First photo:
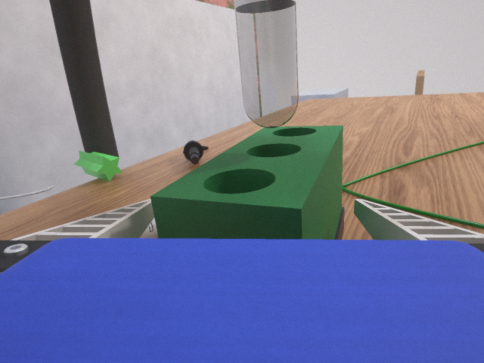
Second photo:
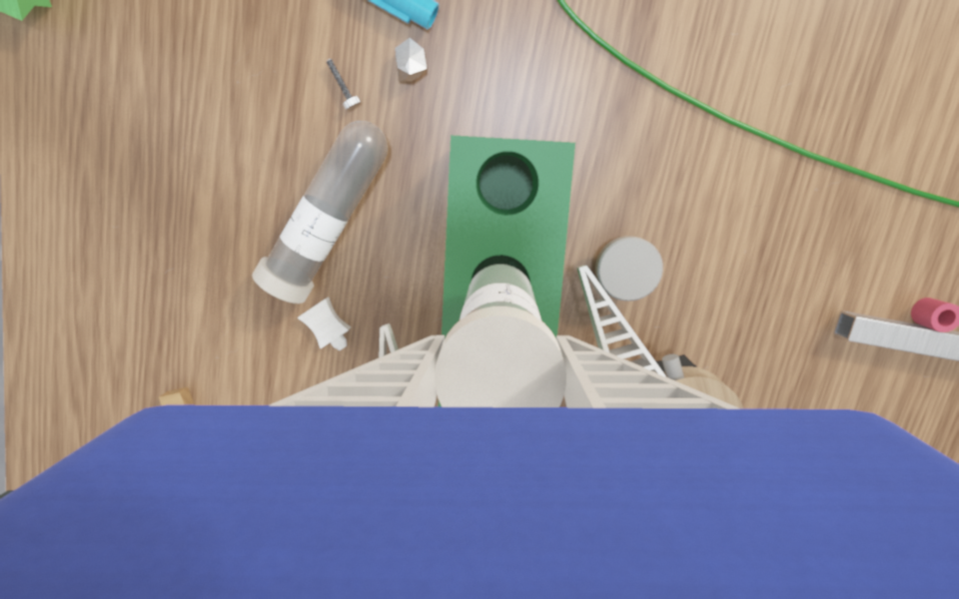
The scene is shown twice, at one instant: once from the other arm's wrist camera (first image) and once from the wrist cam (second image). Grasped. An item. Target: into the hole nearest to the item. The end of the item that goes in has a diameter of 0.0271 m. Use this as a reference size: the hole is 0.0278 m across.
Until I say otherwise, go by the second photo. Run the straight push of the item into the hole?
Yes. It's lined up and straight, so guide it straight in.
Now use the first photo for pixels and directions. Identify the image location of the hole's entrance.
(273, 149)
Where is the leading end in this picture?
(272, 127)
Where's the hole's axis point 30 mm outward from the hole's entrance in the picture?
(270, 88)
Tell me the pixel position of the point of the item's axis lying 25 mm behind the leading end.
(269, 74)
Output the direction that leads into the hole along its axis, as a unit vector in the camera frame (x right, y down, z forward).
[0.09, 0.94, 0.33]
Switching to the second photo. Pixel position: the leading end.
(500, 290)
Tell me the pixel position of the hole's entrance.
(500, 284)
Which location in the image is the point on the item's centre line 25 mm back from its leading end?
(500, 303)
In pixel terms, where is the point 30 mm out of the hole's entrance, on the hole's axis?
(500, 299)
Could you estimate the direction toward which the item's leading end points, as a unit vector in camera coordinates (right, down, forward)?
[0.04, -0.22, 0.97]
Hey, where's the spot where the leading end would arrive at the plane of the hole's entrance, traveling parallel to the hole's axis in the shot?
(500, 285)
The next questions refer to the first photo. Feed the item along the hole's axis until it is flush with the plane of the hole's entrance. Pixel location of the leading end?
(273, 149)
